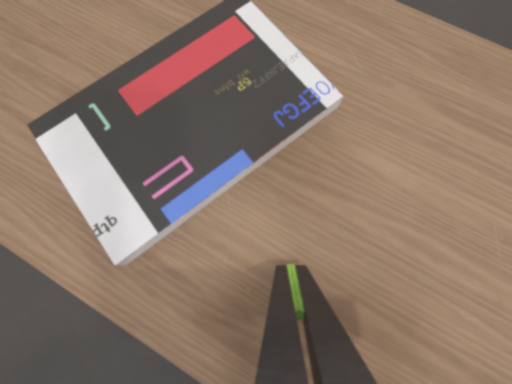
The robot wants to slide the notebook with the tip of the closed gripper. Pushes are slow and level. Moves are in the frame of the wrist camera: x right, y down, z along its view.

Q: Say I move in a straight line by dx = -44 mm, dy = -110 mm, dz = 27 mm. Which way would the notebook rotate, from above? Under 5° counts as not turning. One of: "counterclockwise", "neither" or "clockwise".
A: counterclockwise

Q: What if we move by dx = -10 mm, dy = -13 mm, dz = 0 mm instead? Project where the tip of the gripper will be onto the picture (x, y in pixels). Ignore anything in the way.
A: (271, 243)
